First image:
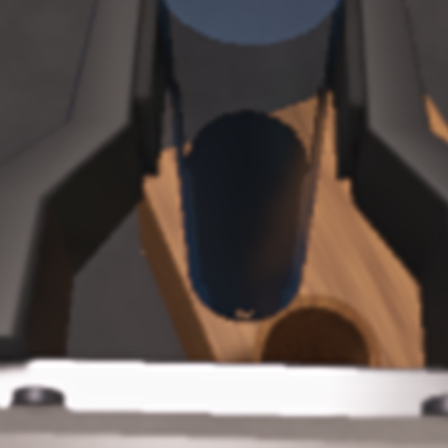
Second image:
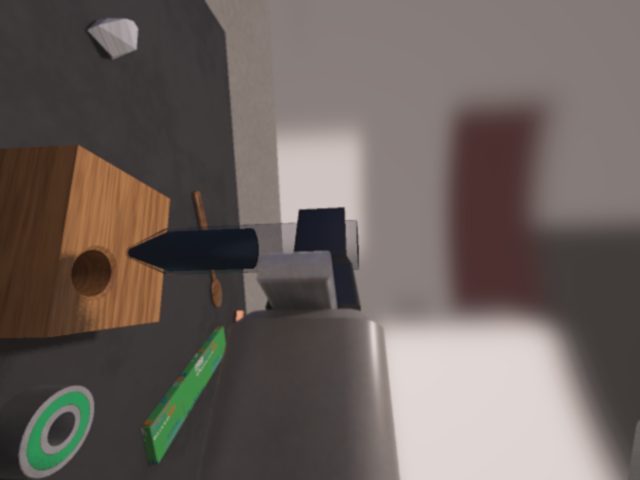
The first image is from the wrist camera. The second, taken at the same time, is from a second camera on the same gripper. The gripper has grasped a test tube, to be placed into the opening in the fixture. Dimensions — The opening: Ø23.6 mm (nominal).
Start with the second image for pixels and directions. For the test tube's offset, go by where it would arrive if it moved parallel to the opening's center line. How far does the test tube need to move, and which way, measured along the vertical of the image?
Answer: 9.1 mm toward the bottom
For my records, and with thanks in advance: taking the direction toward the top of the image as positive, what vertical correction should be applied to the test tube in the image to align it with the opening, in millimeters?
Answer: -9.1 mm
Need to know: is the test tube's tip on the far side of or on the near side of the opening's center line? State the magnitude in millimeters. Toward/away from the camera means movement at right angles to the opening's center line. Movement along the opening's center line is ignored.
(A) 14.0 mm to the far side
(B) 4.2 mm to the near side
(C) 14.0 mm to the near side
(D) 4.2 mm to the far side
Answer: C
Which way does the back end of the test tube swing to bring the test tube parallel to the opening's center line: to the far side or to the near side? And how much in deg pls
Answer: 2.5 degrees to the far side
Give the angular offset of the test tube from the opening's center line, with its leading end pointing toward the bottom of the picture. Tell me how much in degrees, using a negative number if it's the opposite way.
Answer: +0.3
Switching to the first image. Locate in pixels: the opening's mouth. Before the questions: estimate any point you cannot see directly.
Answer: (317, 355)
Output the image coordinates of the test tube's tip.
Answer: (245, 303)
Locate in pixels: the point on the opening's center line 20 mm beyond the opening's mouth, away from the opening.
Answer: (327, 321)
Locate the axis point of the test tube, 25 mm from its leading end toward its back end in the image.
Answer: (246, 250)
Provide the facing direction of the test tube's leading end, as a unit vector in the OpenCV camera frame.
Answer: [0.00, 0.59, 0.81]
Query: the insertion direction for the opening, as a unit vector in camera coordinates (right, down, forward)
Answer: [-0.04, 0.61, 0.79]
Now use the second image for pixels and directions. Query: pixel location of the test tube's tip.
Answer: (130, 252)
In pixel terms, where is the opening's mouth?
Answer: (96, 272)
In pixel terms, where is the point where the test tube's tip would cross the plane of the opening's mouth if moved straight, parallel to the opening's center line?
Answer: (71, 254)
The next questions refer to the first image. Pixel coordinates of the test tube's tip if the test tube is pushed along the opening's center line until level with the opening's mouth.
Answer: (239, 352)
